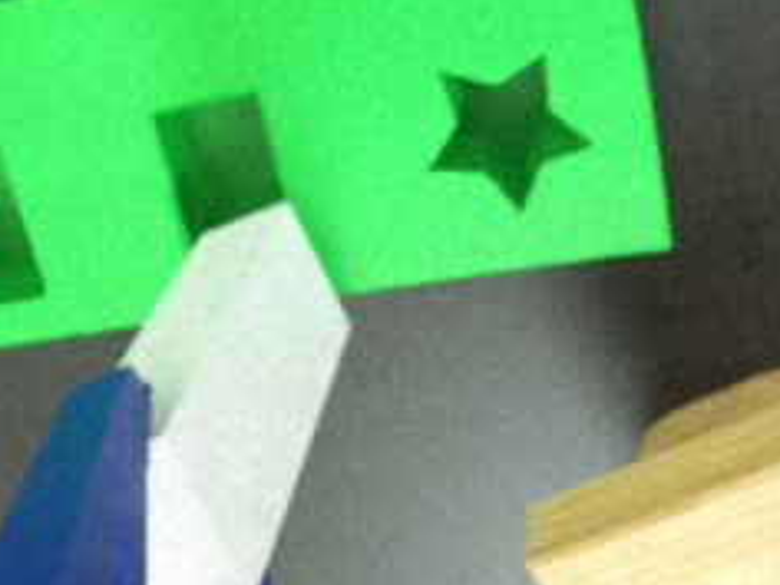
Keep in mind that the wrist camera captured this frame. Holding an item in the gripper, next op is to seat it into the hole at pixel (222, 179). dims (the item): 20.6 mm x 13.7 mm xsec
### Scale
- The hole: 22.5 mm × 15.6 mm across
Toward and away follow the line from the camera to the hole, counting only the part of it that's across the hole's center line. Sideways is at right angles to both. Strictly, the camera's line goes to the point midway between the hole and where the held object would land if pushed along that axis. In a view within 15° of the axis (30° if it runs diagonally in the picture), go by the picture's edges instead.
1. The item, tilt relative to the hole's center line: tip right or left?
Right

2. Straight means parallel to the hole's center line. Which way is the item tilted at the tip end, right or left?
Right

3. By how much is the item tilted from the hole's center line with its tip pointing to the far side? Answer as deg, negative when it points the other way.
+1

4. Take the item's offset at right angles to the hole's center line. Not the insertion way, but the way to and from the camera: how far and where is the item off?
9 mm too far from the camera

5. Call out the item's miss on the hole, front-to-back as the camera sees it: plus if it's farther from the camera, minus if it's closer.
+9 mm

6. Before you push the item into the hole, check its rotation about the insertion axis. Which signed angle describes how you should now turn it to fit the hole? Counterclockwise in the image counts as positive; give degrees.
-12°
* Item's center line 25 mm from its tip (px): (238, 360)
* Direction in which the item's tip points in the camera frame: [0.26, -0.50, 0.83]
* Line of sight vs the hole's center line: 25 degrees
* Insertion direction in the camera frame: [0.24, -0.52, 0.82]
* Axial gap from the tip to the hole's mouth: 3 mm
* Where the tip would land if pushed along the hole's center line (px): (280, 270)
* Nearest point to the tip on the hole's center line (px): (217, 187)
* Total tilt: 2 degrees
